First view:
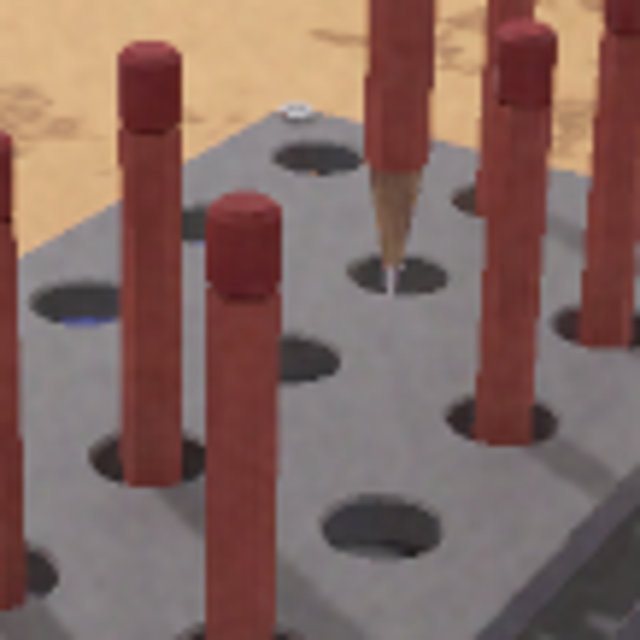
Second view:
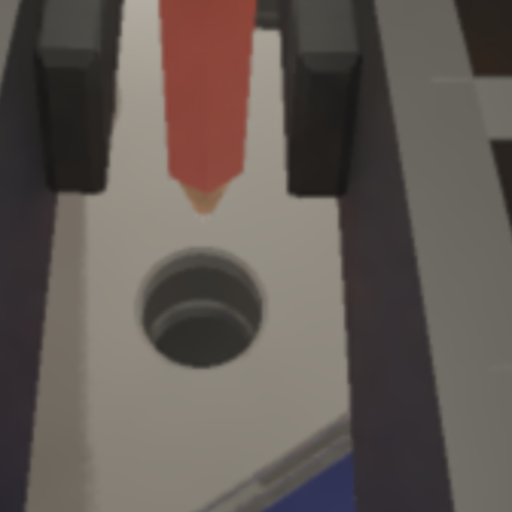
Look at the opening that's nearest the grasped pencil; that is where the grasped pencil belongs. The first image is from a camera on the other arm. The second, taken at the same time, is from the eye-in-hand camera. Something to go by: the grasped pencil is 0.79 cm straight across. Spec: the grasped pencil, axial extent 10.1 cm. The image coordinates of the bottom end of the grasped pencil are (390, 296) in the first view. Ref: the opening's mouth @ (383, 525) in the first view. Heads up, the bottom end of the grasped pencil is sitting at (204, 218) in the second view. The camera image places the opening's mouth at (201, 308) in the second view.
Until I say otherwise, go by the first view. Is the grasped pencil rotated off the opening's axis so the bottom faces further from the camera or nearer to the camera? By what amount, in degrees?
0 degrees

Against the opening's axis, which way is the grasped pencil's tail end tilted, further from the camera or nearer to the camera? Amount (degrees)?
0 degrees

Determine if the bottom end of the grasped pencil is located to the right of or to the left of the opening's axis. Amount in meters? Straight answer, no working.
Left, 0.0002 m

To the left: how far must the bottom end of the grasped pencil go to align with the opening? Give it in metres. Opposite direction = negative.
-0.0002

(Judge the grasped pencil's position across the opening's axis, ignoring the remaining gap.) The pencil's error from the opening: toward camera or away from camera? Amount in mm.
Away from camera, 1.0 mm.
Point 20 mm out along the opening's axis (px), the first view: (388, 384)
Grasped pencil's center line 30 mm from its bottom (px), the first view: (400, 62)
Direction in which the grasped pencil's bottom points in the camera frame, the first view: [-0.06, 0.90, 0.42]
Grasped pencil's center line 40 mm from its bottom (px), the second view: (205, 45)
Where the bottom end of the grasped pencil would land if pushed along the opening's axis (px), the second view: (203, 301)
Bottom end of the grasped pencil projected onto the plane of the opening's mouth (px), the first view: (381, 521)
